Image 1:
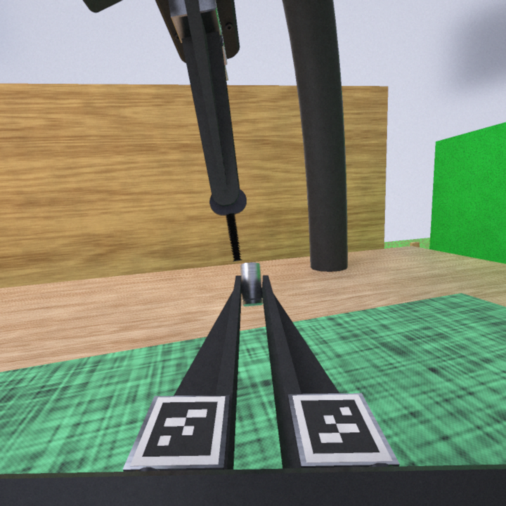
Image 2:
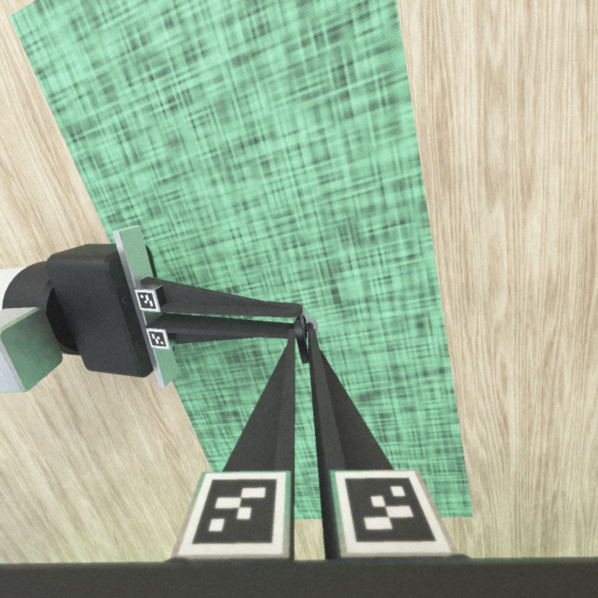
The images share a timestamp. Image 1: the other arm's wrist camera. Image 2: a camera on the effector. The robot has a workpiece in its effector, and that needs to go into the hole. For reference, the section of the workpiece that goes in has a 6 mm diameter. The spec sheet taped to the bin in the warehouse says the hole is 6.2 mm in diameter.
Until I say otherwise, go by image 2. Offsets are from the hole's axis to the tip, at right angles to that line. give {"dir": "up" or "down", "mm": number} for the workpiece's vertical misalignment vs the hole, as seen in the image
{"dir": "up", "mm": 6.8}
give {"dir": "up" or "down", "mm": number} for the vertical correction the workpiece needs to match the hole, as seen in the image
{"dir": "down", "mm": 6.8}
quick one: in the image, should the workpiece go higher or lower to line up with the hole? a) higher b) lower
b
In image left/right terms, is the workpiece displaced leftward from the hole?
Yes
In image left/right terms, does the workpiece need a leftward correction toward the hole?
No
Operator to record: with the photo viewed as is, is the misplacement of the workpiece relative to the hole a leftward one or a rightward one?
Leftward
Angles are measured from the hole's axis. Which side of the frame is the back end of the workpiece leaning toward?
Left
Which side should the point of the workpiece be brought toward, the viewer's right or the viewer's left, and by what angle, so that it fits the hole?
The viewer's left, 14°
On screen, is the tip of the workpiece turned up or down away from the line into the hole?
down
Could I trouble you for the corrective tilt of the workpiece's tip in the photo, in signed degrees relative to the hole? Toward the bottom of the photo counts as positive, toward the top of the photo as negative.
-4°
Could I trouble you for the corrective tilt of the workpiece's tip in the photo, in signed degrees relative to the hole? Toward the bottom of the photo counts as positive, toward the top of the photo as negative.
-4°
